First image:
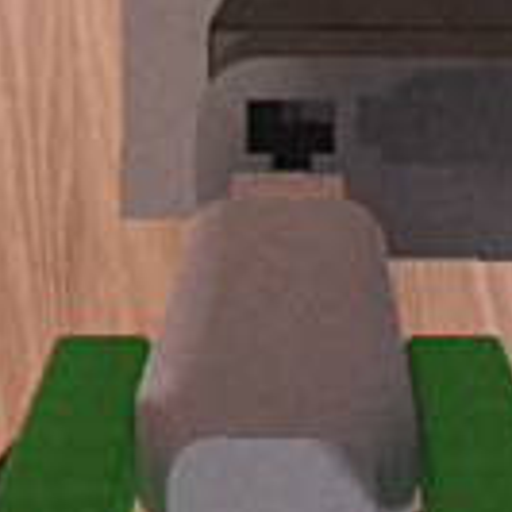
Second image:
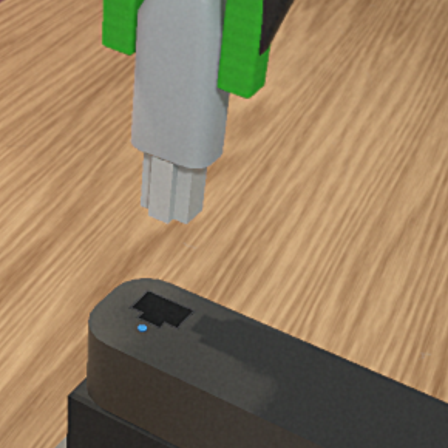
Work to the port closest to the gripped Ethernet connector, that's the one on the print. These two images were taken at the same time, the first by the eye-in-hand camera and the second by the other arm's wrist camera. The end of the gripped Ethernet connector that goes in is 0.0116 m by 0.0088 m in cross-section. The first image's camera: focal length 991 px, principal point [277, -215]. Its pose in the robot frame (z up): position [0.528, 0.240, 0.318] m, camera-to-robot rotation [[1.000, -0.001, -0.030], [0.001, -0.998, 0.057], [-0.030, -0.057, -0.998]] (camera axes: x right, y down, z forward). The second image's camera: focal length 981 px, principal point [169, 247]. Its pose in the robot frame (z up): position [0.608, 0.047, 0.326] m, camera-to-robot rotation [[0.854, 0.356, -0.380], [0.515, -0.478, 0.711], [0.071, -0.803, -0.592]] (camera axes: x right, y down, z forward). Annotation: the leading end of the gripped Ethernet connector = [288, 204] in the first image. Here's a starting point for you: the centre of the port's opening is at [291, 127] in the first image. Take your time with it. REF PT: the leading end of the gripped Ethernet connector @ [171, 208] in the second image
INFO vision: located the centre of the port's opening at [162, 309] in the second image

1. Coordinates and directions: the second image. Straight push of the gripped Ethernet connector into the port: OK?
Yes. It's lined up and straight, so slide it straight in.
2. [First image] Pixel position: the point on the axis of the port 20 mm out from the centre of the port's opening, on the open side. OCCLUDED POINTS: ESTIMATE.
[288, 176]
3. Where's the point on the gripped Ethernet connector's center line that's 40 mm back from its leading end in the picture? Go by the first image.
[276, 415]
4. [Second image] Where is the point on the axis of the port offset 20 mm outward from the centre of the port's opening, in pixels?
[168, 239]
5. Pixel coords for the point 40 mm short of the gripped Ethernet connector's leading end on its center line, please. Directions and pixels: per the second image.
[186, 35]
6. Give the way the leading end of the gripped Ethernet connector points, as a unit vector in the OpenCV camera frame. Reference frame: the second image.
[-0.07, 0.80, 0.59]
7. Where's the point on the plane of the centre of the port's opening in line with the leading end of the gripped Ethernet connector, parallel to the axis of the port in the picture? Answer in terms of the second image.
[162, 309]
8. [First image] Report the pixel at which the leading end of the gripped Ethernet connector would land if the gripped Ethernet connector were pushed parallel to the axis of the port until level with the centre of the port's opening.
[292, 129]
